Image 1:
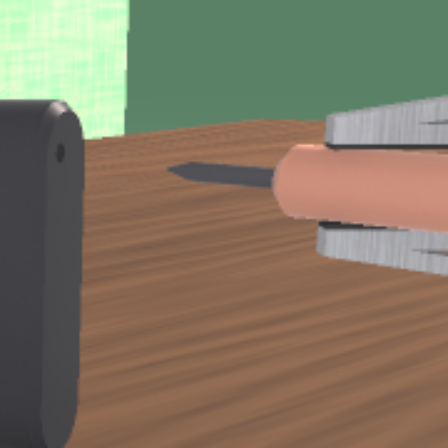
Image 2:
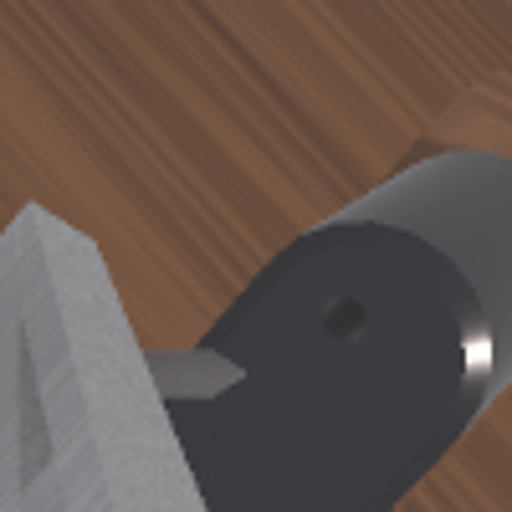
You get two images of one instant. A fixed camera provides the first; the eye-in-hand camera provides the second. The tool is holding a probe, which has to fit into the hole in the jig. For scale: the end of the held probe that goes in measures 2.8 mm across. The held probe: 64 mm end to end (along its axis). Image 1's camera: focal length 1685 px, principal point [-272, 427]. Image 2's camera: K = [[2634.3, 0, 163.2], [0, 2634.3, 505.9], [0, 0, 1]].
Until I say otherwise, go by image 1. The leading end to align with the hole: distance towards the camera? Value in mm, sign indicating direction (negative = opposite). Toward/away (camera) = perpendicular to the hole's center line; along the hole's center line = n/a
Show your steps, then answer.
Image 1: leading end at [167, 169], hole at [60, 153]
Image 2: leading end at [242, 373], hole at [344, 318]
Let g be the gap along the axis, d the offset away from image 1's camera, and s the offset downward in image 1
s ≈ 1.9 mm
In image 1 it looks 15.4 mm out along the axis: 0.93 g + 0.38 d = 15.4
In image 2 it looks -1.2 mm across the axis (down is positive): 1.0 d + 0.07 s = -1.2
Solving: g = 17.1 mm, d = -1.3 mm
So: -1.3

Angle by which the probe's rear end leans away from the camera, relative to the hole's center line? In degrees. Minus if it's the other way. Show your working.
If it were straight, the probe would be seen about 71° from end-on
It's seen about 54° from end-on
Its rear end leans 71 - 54 = 17° nearer to the camera, so its leading end points further from the camera
So: -17

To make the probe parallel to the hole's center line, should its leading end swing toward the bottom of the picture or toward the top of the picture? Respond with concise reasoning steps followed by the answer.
Leading end at [167, 169]
30 mm back along its center line: [354, 185]
If it were straight, that would be at [382, 175]
The difference has a component of 10.3 px toward the bottom of the picture
At about 7.57 px/mm, that's 10.3 / 7.57 = 1.4 mm
Its rear end leans asin(1.4 / 30) = 3° that way, so its leading end points toward the top of the picture
So: Down

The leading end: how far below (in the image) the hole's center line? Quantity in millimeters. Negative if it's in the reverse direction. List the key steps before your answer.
Leading end at [167, 169], hole at [60, 153]
Gap along the axis ≈ 17.2 mm
Pushed straight in, it lands at [56, 165]
Its miss has a component of 12.5 px toward the bottom of the picture
Scale that way ≈ 6.7 px/mm
Offset = 12.5 / 6.7 = 1.9 mm
So: 1.9

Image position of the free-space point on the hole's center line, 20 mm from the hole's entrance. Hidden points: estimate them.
[190, 156]

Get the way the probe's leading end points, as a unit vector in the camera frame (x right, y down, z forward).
[-0.63, -0.19, 0.75]

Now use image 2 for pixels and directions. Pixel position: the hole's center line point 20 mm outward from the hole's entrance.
[264, 380]

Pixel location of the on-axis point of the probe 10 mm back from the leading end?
[158, 374]

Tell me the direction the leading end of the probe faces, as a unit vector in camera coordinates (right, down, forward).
[0.53, -0.05, 0.85]

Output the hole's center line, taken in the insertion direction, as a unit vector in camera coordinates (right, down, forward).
[0.31, -0.26, 0.92]

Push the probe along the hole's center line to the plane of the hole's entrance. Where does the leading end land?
[312, 321]
